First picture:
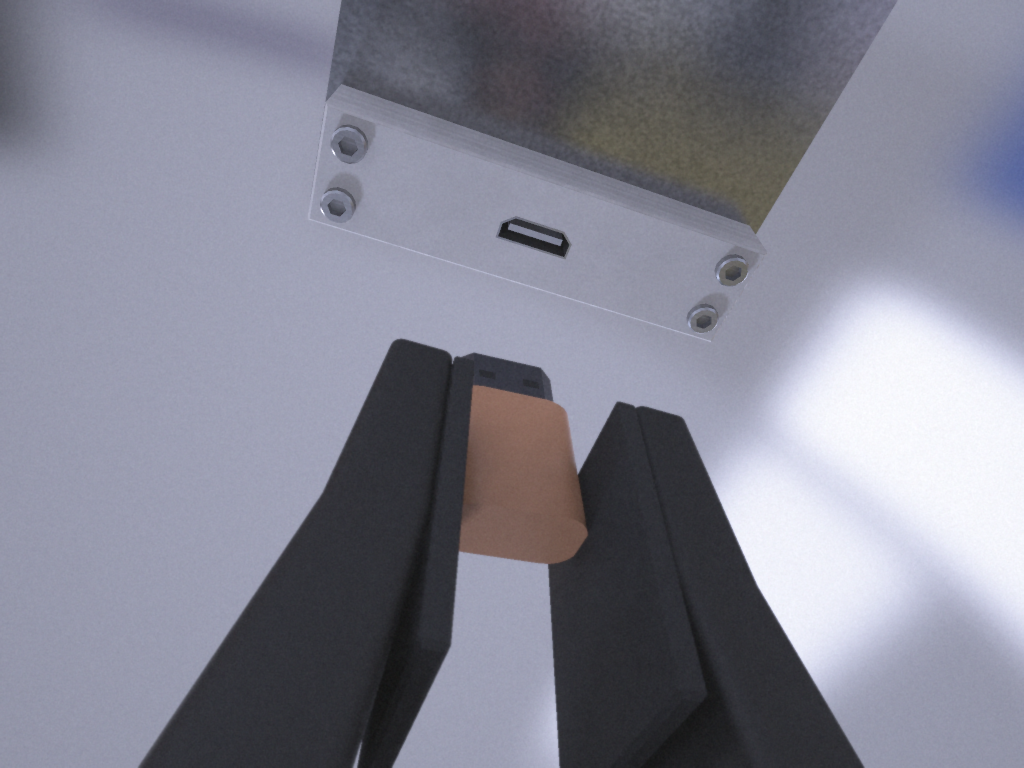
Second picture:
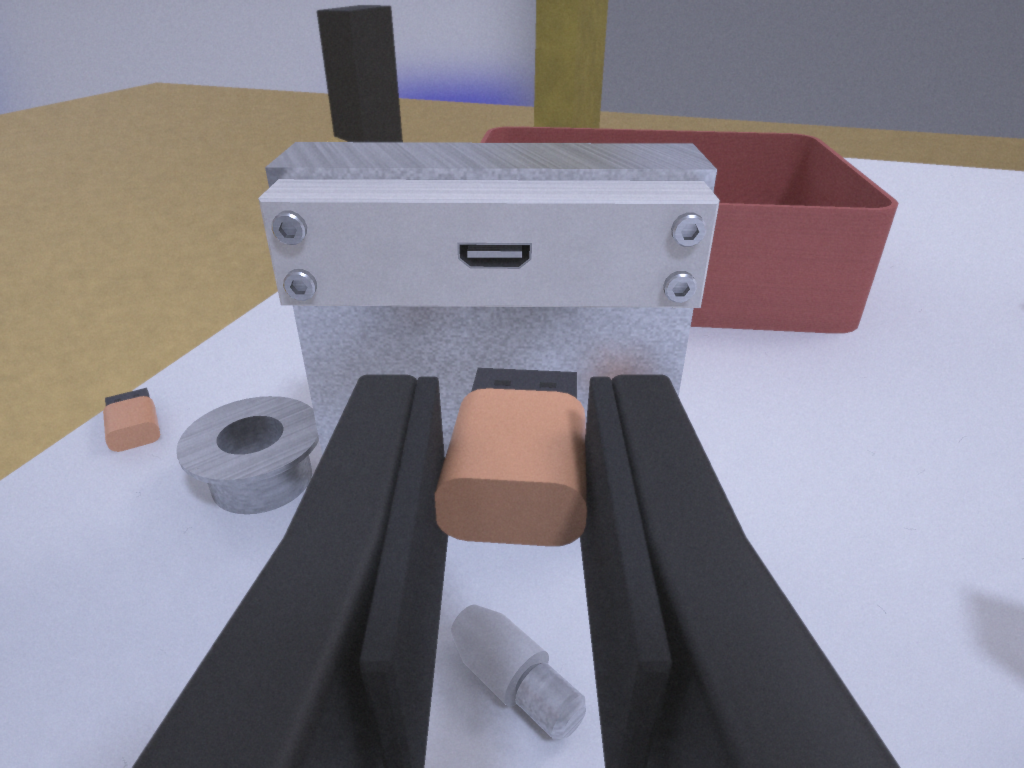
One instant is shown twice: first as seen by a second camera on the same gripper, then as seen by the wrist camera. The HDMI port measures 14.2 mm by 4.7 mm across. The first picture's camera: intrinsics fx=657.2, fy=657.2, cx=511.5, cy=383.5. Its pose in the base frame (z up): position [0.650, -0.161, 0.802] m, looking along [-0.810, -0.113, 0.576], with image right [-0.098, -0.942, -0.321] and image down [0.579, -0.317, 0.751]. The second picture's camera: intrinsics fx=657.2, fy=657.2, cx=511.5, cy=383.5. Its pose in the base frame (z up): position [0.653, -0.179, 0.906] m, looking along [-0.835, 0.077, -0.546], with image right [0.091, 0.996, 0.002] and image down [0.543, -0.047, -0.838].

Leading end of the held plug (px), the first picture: (502, 370)
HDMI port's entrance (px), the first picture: (535, 236)
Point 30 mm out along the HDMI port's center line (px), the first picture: (539, 314)
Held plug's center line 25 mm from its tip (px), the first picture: (512, 514)
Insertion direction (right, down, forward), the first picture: [0.01, -0.61, 0.79]
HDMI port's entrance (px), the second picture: (494, 255)
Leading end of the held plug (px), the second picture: (527, 382)
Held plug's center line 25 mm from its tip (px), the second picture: (511, 496)
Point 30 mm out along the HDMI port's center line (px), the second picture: (489, 325)
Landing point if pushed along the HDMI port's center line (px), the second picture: (524, 254)
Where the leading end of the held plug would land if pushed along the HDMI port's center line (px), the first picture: (506, 228)
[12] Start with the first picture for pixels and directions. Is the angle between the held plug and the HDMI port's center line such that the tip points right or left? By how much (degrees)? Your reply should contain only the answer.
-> Left, 3°
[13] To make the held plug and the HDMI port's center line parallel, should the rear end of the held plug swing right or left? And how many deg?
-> Left, 3°
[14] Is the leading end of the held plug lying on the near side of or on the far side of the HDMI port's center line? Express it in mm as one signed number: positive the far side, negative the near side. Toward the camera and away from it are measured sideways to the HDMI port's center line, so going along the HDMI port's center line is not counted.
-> -1.8
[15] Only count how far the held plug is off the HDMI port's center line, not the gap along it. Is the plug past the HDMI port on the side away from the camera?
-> No
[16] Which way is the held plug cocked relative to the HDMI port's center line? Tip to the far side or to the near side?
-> Near side
